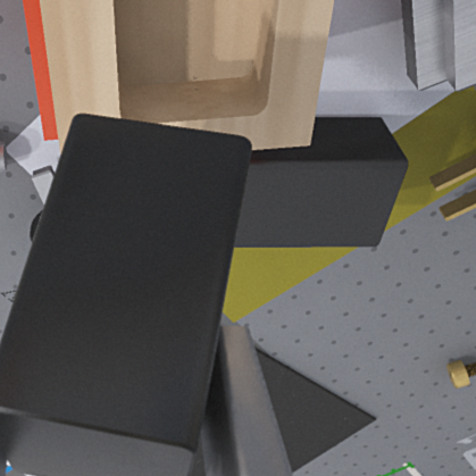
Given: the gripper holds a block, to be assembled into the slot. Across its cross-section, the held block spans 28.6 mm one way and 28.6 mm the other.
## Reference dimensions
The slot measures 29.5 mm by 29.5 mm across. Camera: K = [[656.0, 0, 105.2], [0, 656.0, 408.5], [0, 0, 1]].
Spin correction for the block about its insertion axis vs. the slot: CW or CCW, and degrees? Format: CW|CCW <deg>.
CCW 4
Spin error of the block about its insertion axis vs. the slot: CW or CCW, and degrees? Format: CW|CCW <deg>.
CW 4
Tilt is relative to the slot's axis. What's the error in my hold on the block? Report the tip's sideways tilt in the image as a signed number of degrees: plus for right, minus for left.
18°
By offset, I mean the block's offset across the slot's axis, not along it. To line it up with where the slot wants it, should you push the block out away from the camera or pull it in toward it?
Pull in
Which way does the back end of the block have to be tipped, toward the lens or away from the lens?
Toward the lens
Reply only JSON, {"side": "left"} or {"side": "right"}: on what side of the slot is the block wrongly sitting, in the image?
{"side": "left"}
